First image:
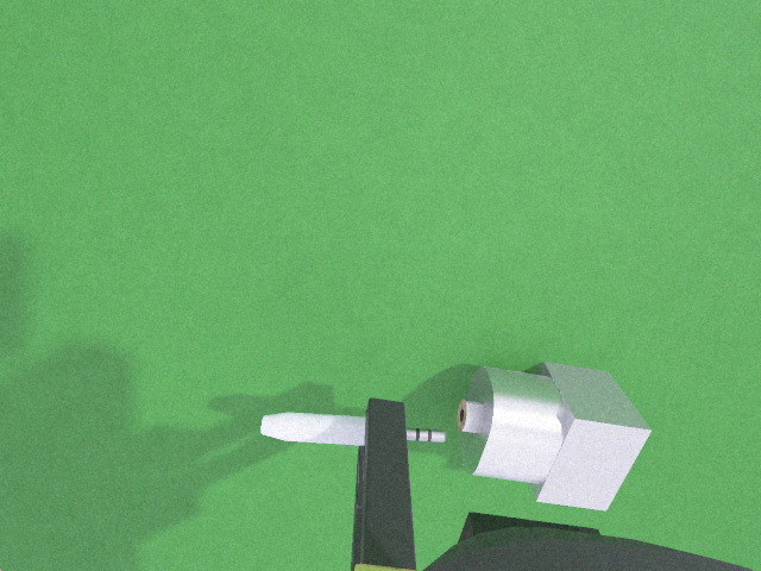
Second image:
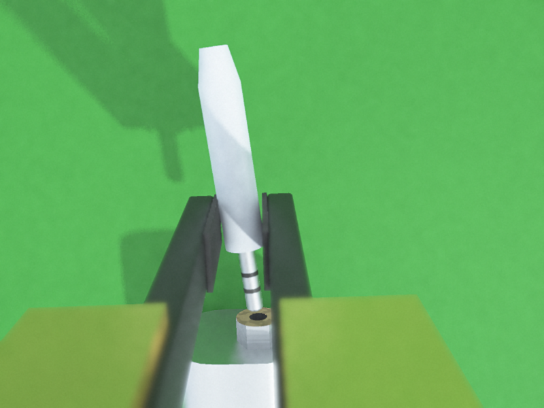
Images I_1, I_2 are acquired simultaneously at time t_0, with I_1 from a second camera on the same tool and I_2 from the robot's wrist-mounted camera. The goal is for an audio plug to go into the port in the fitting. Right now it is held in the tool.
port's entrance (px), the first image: (462, 415)
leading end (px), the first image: (444, 436)
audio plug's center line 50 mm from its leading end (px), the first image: (275, 425)
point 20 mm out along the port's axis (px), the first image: (400, 405)
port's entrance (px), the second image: (258, 316)
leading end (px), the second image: (255, 308)
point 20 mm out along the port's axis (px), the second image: (254, 233)
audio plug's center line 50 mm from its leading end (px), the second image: (216, 65)
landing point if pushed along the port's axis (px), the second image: (256, 338)
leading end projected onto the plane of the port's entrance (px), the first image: (467, 439)
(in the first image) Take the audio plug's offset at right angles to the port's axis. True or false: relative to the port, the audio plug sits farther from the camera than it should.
False
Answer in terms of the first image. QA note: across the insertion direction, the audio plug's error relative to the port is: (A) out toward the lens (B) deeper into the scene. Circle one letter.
A
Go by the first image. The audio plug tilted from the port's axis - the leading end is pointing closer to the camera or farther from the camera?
closer
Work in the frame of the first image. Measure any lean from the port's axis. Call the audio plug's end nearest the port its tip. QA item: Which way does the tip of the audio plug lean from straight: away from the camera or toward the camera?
The tip leans 4.5° toward the camera.
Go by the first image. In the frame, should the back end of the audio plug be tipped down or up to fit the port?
up
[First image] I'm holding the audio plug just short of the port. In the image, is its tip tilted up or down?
Up
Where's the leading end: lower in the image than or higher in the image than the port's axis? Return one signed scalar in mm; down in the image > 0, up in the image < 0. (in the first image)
+6.9
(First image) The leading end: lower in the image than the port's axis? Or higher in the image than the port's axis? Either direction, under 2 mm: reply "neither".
lower
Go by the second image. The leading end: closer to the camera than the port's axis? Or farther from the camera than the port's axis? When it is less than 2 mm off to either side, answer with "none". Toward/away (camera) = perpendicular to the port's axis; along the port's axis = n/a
closer
